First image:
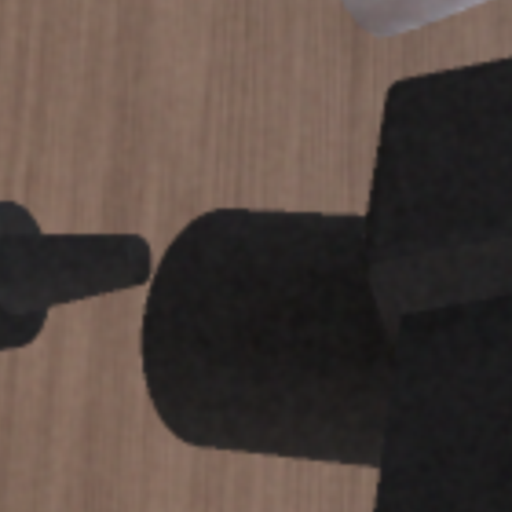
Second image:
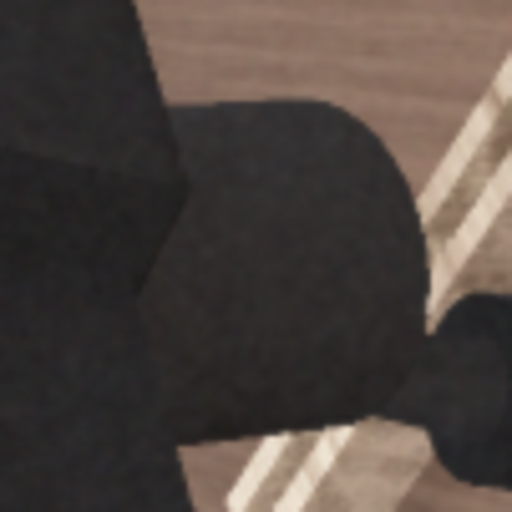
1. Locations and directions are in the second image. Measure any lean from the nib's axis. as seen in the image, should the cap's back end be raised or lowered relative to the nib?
it should be raised.

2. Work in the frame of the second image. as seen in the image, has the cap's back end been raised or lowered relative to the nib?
it's been lowered.

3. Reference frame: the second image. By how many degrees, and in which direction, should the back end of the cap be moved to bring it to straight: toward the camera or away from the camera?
11°, away from the camera

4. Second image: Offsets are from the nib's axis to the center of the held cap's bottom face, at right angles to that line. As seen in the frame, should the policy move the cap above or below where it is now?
Below

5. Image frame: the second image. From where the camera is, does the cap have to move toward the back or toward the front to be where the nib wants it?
back
